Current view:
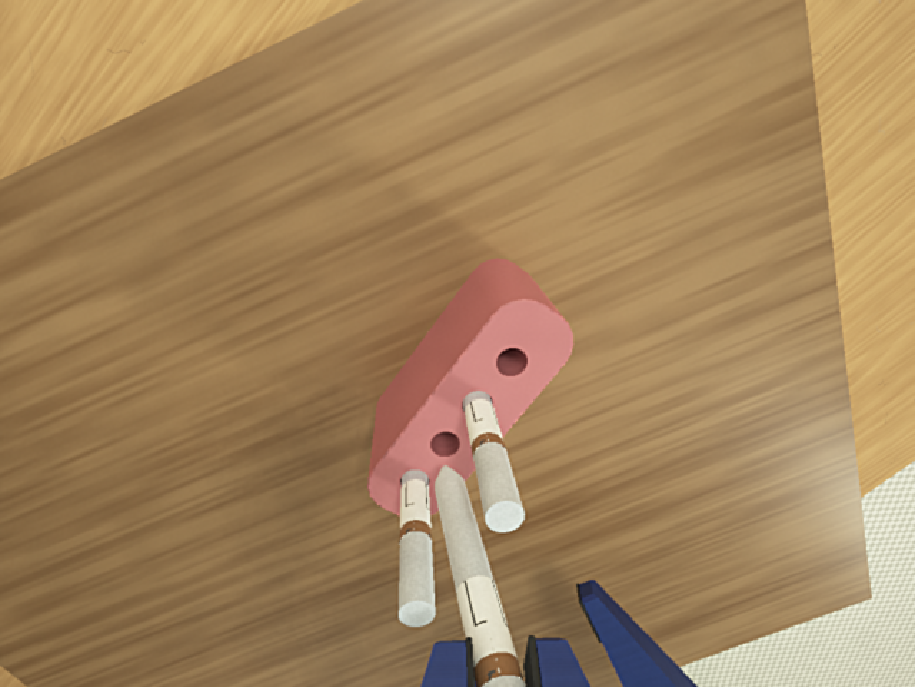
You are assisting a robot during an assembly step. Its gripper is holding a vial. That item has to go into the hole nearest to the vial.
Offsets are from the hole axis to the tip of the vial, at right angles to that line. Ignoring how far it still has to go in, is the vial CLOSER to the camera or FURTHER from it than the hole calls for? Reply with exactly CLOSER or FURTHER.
FURTHER
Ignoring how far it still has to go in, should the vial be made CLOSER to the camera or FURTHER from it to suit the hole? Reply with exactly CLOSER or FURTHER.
CLOSER
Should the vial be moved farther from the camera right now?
No
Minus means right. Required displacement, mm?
-1 mm
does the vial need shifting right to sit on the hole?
yes
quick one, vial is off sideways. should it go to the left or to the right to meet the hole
to the right
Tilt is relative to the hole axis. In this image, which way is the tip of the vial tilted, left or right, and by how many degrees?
Left, 5 degrees
